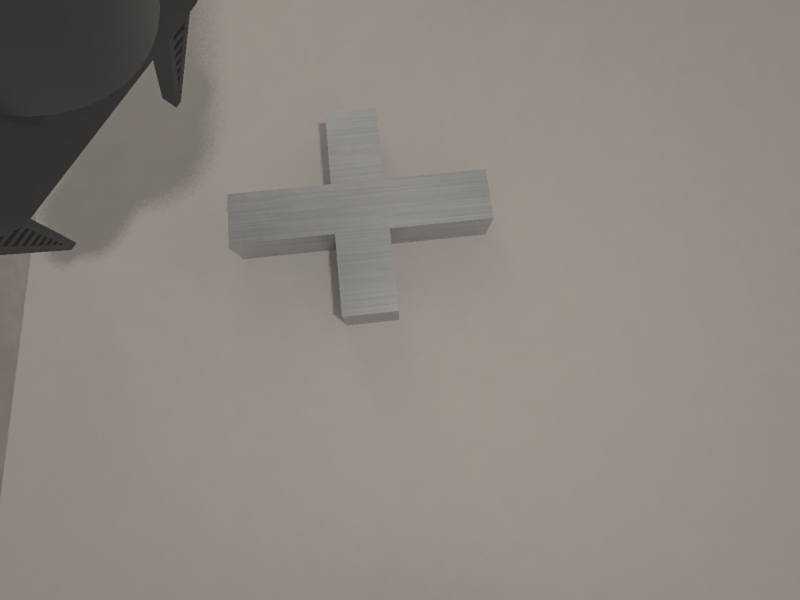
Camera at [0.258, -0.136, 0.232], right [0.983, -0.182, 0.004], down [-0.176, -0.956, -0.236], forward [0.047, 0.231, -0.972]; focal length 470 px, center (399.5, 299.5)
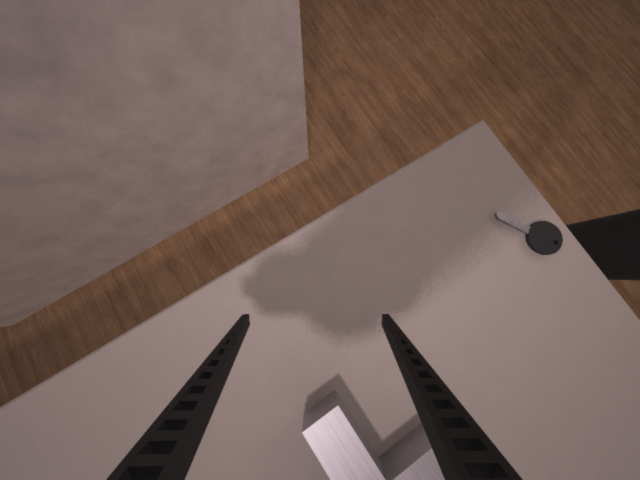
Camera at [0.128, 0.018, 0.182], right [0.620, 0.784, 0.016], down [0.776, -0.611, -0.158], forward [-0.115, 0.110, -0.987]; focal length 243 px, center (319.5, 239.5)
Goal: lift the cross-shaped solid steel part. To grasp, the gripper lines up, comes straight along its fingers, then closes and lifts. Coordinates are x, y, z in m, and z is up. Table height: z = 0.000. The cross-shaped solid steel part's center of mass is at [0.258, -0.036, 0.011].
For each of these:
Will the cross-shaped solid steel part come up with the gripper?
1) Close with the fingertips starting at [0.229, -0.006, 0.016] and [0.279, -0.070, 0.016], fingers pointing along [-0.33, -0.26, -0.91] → Yes
